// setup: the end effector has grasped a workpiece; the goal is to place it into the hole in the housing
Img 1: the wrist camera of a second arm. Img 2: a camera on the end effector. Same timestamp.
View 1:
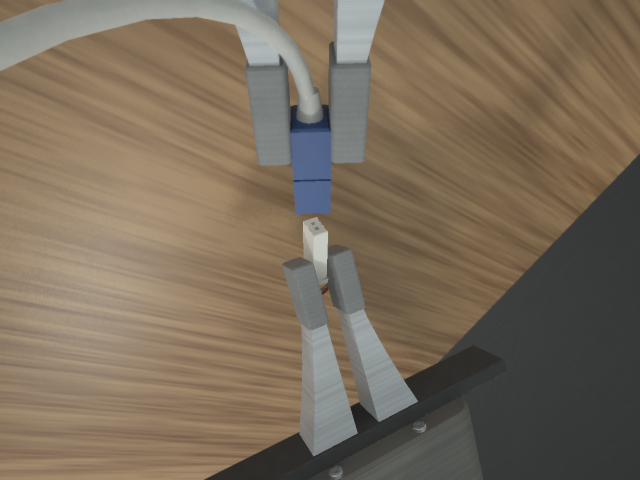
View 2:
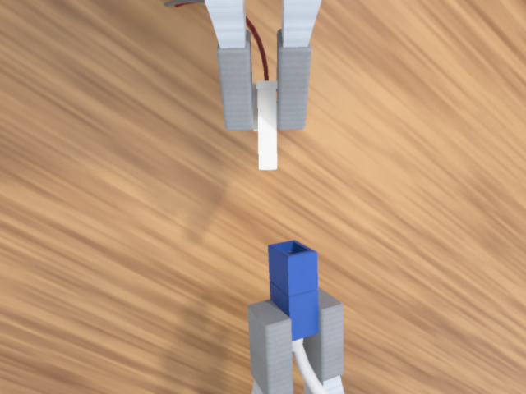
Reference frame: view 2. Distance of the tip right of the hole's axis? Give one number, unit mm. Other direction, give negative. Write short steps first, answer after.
Tip at [267, 168], hole at [291, 247]
Gap along the axis ≈ 20.6 mm
Pushed straight in, it lands at [270, 236]
Its miss has a component of 20.8 px left
Scale that way ≈ 3.5 px/mm
Offset = 20.8 / 3.5 = 5.9 mm
=> -5.9
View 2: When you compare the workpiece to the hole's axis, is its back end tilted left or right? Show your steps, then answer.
Tip at [267, 168]
20 mm back along its center line: [266, 96]
If it were straight, that would be at [264, 97]
The difference has a component of 1.9 px right
At about 3.58 px/mm, that's 1.9 / 3.58 = 0.5 mm
Its back end leans asin(0.5 / 20) = 1° that way, so its tip points left
=> Right
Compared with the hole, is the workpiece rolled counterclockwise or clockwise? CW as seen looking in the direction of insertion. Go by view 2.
Clockwise
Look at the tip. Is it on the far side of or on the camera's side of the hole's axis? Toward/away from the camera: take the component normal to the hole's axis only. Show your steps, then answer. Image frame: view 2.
View 2: tip at [267, 168], hole at [291, 247]
View 1: tip at [315, 226], hole at [312, 200]
Let g be the gap along the axis, d the offset away from view 2's camera, and s the offset to the right in view 2
s ≈ -5.9 mm
In view 2 it looks 22.9 mm out along the axis: 0.94 g + 0.33 d + 0.01 s = 22.9
In view 1 it looks 8.2 mm out along the axis: 0.77 g - 0.57 d + 0.28 s = 8.2
Solving: g = 20.7 mm, d = 10.7 mm
=> Far side
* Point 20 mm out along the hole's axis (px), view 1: [314, 252]
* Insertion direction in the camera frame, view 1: [-0.01, -0.71, -0.70]
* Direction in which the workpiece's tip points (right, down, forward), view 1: [0.01, -0.72, -0.70]
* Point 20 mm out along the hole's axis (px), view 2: [289, 174]
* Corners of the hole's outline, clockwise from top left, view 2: [275, 244], [293, 241], [309, 250], [290, 254]
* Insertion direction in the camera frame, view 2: [0.04, 0.98, 0.19]
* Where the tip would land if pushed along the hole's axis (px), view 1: [313, 172]
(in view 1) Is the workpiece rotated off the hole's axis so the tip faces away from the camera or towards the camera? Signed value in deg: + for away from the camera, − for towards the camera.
1
